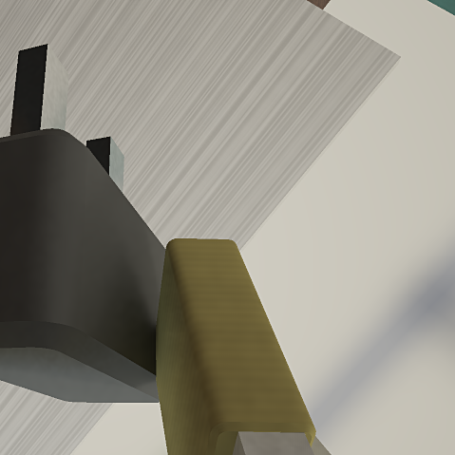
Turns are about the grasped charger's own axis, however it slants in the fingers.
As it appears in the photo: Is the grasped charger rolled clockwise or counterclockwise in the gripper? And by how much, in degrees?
Counterclockwise, 25 degrees
